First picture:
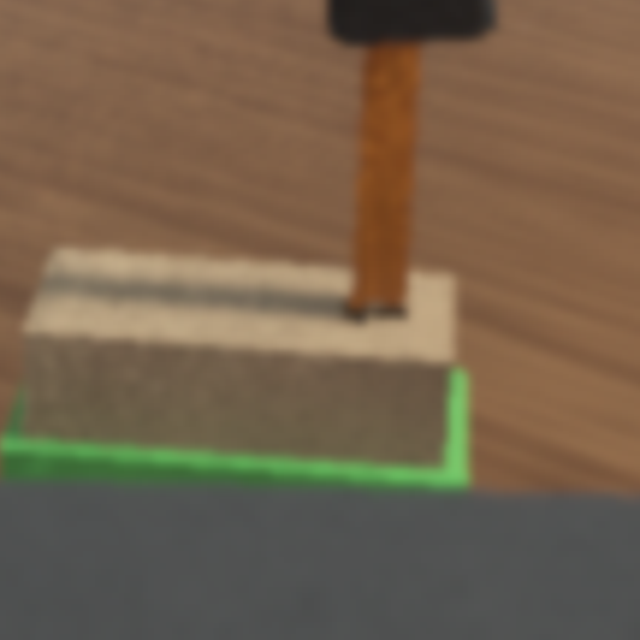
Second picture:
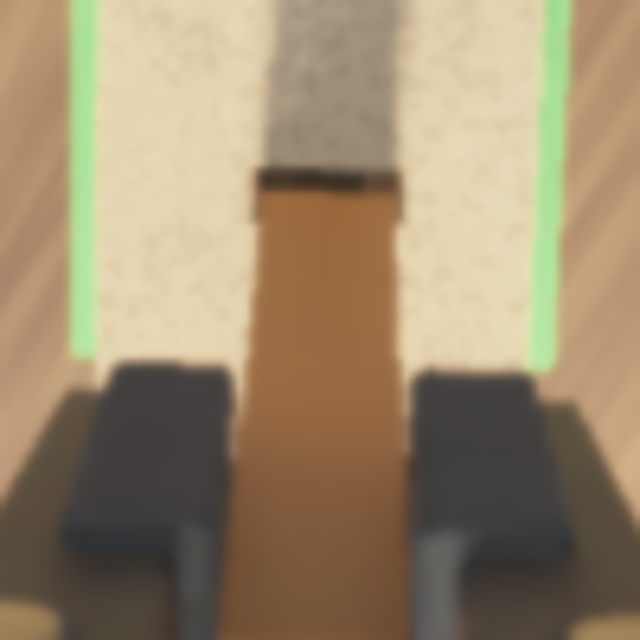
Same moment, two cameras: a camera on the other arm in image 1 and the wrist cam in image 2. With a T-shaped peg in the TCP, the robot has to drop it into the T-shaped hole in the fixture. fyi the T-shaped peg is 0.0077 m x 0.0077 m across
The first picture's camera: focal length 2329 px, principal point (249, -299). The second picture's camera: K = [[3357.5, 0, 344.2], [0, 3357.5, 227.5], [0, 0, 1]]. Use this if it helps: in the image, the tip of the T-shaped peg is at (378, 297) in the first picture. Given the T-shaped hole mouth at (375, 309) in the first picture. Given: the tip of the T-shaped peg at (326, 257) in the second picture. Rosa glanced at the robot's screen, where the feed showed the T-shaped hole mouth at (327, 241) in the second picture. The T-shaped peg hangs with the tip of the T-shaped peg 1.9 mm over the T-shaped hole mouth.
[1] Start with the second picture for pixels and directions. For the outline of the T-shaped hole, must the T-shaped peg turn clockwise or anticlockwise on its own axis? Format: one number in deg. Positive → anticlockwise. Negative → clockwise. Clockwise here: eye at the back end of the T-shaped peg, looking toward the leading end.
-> 0
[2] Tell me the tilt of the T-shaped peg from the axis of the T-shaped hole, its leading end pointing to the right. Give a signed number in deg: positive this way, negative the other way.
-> 0
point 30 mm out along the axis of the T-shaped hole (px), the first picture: (386, 103)
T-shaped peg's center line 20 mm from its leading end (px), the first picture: (386, 160)
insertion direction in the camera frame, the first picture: [-0.04, 0.98, 0.21]
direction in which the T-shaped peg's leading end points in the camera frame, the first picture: [-0.04, 0.98, 0.22]
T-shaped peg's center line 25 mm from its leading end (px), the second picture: (321, 416)
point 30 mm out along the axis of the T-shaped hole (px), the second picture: (322, 432)
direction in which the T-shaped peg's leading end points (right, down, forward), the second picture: [0.00, -0.31, 0.95]
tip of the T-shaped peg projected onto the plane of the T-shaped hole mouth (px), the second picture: (327, 247)
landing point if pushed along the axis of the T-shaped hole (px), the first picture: (378, 309)
